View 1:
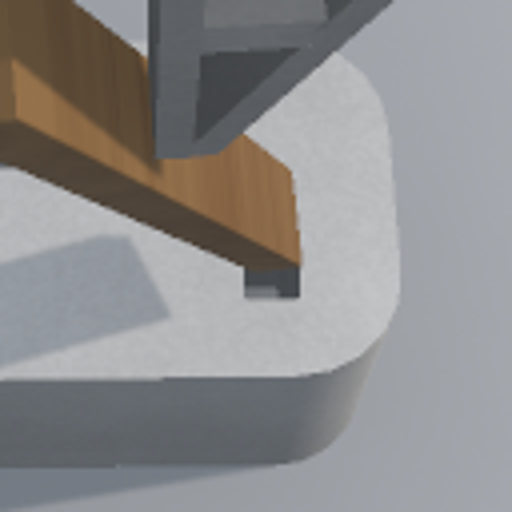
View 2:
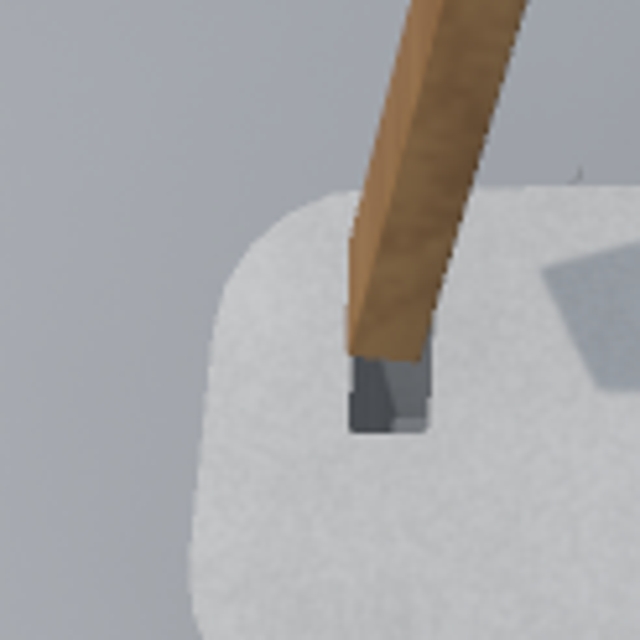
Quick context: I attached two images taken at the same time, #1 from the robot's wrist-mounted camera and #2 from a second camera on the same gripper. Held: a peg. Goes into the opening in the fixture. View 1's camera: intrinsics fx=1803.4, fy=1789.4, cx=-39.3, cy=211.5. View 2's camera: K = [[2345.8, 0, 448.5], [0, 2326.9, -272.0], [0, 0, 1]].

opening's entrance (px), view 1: (270, 252)
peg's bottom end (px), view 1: (272, 221)
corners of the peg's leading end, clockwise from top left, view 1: (242, 176), (292, 169), (303, 266), (252, 272)
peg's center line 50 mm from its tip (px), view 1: (135, 139)
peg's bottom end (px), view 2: (383, 300)
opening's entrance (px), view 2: (392, 361)
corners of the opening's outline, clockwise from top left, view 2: (356, 291), (435, 291), (429, 433), (347, 433)
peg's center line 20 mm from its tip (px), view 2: (441, 91)
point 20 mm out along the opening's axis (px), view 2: (356, 234)
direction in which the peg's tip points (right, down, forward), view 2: [-0.19, 0.78, 0.60]
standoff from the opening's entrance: 9.1 mm
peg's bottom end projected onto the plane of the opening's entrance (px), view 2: (399, 355)
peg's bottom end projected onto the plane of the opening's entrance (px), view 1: (265, 256)

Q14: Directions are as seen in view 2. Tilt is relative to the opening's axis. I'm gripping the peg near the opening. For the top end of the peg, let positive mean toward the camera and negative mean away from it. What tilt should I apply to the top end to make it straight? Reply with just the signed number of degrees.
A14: 10

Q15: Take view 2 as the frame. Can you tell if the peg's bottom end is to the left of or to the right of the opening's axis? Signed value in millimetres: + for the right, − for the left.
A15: 0.6

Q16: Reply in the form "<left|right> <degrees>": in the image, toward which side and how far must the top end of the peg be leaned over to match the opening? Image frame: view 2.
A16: left 19

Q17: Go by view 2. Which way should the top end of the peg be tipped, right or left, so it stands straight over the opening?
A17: It should be tipped left.

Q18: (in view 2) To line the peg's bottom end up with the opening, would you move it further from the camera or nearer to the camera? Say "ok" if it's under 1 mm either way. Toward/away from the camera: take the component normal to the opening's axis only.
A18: ok

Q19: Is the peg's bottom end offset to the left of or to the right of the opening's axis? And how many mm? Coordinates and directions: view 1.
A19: left, 0.4 mm
